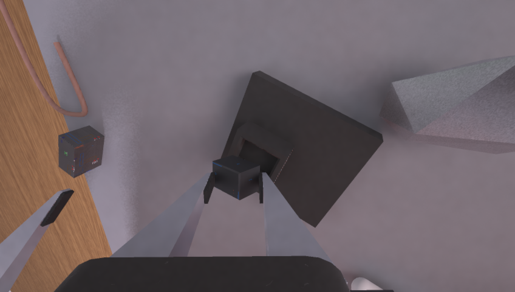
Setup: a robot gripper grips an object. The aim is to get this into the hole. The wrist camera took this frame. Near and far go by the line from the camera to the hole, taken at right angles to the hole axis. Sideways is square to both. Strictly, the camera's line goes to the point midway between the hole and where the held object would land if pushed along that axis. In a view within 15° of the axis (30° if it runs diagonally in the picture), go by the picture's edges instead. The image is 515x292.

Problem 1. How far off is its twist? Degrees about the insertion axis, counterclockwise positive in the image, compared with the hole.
+24

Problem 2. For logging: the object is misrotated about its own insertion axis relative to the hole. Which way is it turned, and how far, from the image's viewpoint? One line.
counterclockwise 24 degrees

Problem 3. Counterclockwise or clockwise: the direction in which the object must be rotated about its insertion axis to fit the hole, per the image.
clockwise

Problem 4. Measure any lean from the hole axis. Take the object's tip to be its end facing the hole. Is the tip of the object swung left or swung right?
It's swung right.

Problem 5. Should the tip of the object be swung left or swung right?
It should be swung left.

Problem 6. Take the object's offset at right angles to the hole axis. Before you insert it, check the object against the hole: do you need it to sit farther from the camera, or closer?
Closer
